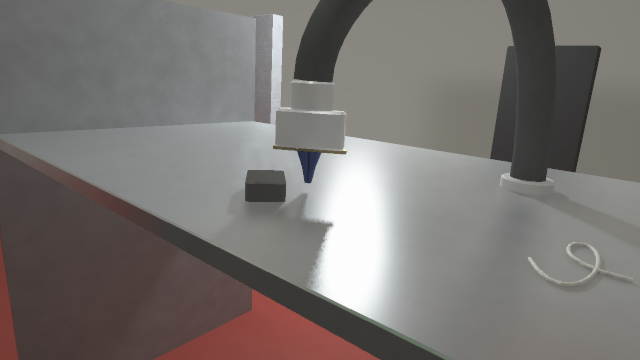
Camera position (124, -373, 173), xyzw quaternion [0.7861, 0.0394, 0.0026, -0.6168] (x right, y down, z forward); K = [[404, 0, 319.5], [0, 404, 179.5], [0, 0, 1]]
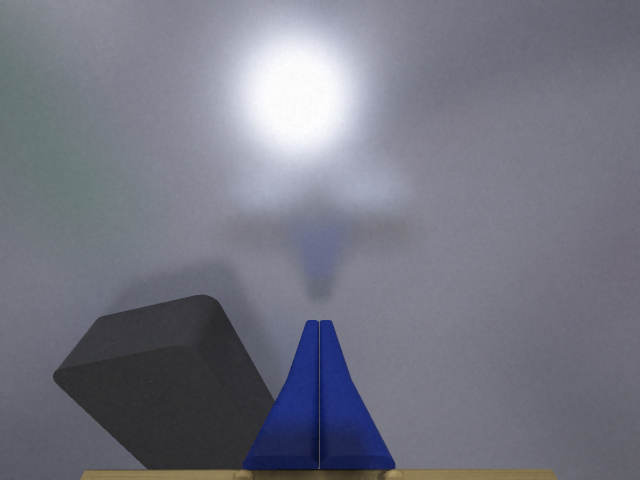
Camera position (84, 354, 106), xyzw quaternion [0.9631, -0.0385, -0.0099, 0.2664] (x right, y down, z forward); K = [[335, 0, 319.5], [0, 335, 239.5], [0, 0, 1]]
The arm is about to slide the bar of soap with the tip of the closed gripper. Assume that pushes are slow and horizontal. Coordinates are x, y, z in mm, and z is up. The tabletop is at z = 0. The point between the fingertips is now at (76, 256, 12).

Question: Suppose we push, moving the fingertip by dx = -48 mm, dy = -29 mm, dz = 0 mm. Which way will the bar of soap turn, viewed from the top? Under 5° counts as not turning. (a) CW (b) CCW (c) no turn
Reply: c

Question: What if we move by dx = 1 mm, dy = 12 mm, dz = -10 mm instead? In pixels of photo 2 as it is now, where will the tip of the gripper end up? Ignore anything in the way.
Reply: (318, 291)

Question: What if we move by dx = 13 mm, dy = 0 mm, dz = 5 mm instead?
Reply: (354, 340)

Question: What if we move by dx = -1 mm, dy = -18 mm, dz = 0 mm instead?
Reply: (321, 363)

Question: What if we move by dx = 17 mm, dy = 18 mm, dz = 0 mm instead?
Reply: (362, 292)
